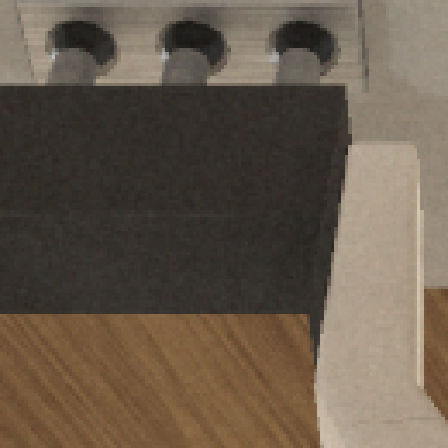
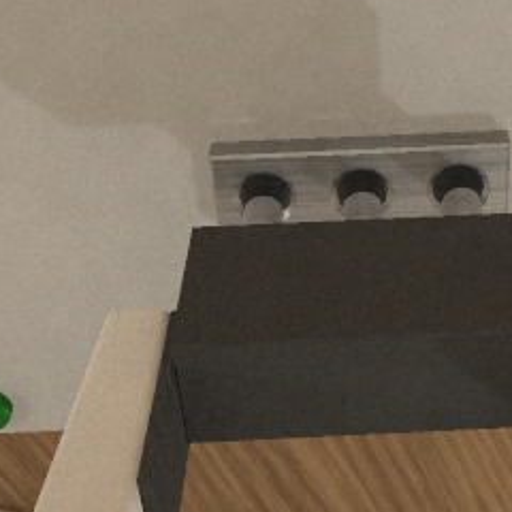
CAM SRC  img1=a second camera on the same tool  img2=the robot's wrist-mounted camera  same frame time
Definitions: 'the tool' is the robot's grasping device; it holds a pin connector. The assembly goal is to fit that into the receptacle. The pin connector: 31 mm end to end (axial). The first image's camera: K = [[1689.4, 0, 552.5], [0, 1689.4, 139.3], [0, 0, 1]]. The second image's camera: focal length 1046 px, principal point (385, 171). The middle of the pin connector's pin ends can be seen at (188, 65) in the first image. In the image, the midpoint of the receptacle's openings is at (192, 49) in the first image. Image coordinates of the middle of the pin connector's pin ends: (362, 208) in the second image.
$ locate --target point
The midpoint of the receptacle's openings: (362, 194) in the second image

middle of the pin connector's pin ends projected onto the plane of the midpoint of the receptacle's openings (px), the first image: (192, 49)
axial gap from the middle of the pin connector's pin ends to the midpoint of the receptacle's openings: 2.9 mm
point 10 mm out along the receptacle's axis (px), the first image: (177, 106)
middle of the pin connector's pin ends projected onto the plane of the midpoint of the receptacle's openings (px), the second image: (362, 194)
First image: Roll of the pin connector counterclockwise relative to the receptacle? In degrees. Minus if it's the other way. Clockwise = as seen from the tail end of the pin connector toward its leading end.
0
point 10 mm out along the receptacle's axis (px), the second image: (364, 242)
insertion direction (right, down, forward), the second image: [-0.04, -0.53, 0.84]
